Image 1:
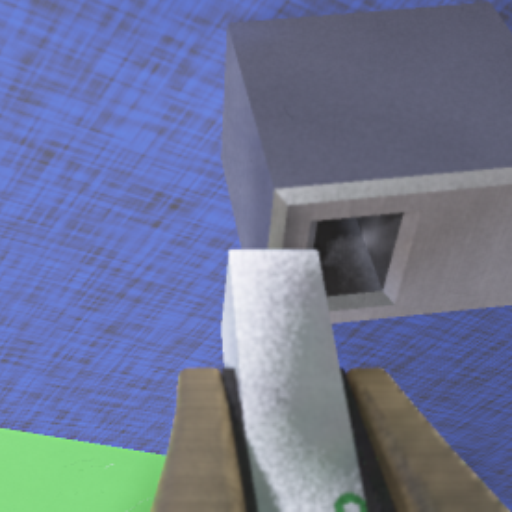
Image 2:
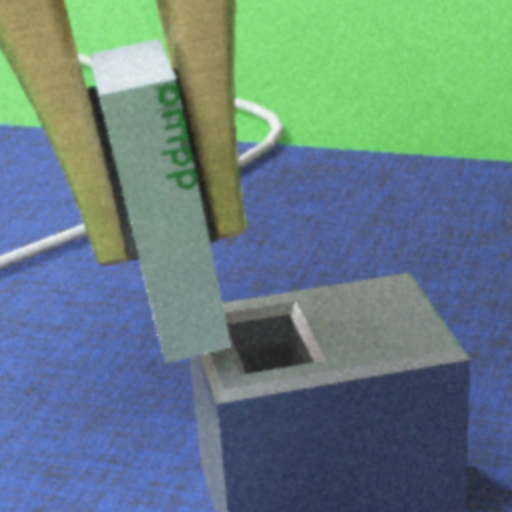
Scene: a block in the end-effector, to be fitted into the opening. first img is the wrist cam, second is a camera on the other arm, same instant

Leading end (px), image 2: x=190, y=330
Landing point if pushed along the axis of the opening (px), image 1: x=261, y=269
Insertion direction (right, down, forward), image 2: [0.05, 0.84, 0.54]
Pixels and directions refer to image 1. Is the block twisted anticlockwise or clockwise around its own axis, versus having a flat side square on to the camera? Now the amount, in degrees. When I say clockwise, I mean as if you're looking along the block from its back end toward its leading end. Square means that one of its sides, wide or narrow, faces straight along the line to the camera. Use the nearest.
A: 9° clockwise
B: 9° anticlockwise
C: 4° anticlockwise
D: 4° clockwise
A
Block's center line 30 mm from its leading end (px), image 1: x=293, y=501
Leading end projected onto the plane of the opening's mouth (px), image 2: x=192, y=345
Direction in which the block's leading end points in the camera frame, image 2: [0.15, 0.82, 0.56]
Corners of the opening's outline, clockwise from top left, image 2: x=225, y=317, x=289, y=306, x=315, y=357, x=246, y=369
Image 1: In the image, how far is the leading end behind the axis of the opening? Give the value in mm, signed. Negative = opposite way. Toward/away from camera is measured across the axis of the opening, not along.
-5.2
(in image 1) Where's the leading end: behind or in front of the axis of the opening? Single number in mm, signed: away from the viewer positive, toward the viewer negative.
-5.2
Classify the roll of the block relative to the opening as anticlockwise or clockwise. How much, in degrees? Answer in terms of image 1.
Clockwise, 1°
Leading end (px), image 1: x=266, y=289
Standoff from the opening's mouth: 3.5 mm
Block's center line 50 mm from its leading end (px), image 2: x=134, y=81
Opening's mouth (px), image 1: x=355, y=265
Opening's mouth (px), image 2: x=269, y=336
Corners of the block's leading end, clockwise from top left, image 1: x=229, y=248, x=317, y=248, x=300, y=325, x=221, y=325
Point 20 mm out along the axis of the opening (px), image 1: x=398, y=387
